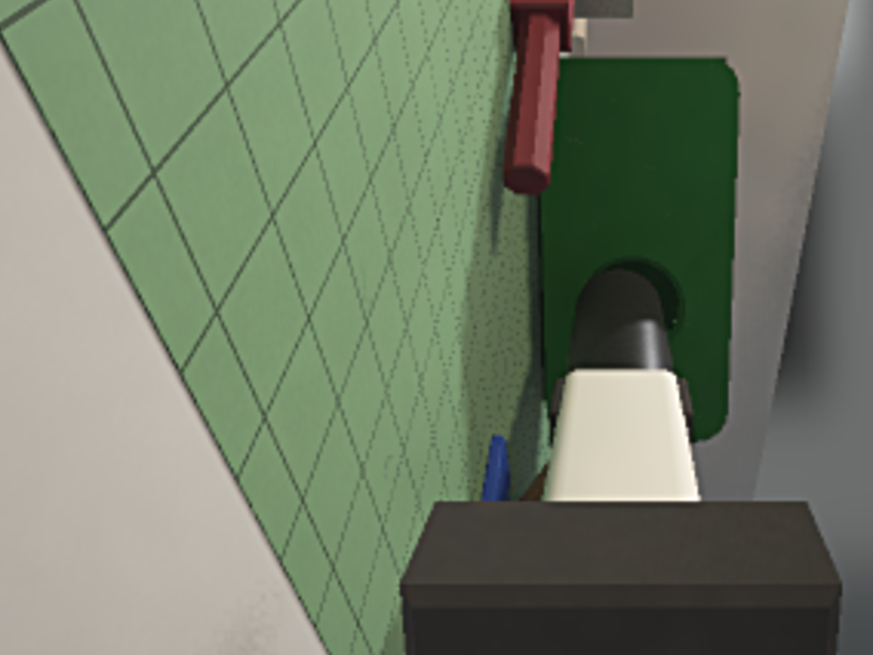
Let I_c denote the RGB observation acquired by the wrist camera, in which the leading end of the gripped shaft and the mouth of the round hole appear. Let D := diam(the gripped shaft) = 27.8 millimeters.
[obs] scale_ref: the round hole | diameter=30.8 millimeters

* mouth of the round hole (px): [632, 308]
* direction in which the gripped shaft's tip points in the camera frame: [-0.01, -0.27, 0.96]
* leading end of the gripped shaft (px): [618, 310]
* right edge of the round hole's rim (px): [679, 307]
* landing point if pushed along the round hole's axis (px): [618, 309]
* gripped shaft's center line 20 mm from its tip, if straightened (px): [618, 331]
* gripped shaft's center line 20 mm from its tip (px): [618, 332]

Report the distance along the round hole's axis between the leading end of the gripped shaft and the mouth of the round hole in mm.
Unclear from this far: about 0 to 12 mm. A closer look would help.
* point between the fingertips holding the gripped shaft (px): [620, 477]
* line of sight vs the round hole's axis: 17°
